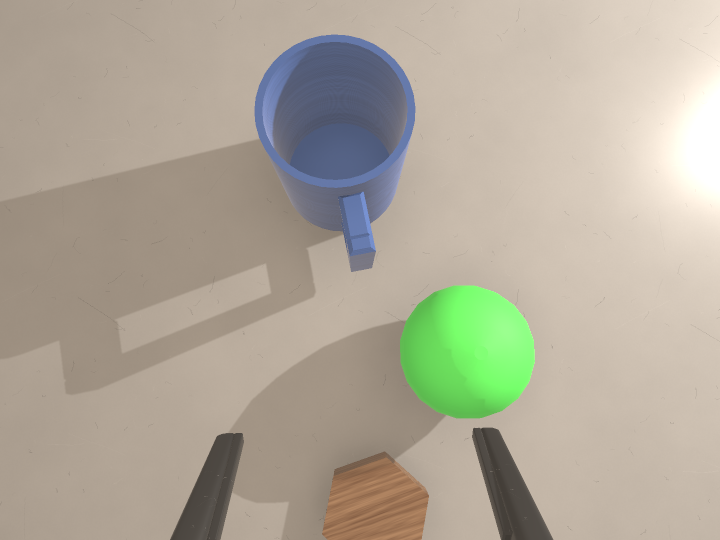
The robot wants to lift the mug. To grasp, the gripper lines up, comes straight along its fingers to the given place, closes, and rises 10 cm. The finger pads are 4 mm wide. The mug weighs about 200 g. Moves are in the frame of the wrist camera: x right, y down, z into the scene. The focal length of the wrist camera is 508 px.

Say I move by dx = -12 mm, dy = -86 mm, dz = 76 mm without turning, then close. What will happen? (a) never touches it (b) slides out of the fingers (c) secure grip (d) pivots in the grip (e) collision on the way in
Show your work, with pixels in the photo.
Open fingertips: (255, 190) and (408, 188)
Their height above the table: 80 mm
Way in: clear.
The fingers overlap it by 7 mm from their tips.
They meet a corner or a slope.
That's too steep for friction to hold.
Answer: b

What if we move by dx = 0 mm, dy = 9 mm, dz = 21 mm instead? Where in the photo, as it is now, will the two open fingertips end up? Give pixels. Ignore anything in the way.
(257, 442) and (458, 437)

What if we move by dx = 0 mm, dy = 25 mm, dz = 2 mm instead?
(245, 518) and (470, 512)
